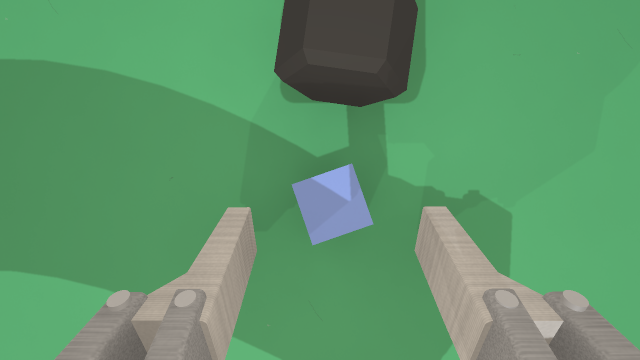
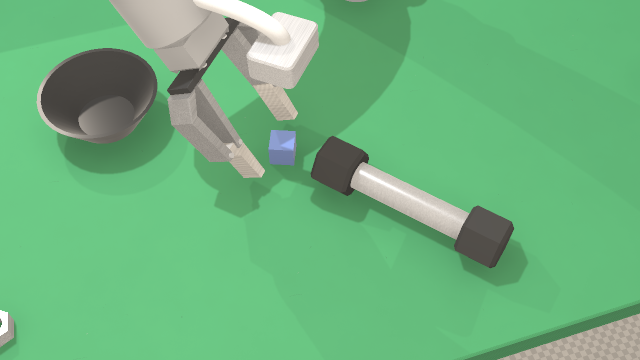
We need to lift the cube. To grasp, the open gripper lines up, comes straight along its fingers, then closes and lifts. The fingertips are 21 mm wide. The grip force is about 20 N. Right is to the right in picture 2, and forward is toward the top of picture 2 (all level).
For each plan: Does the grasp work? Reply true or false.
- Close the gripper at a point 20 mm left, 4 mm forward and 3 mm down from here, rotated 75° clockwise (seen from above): false
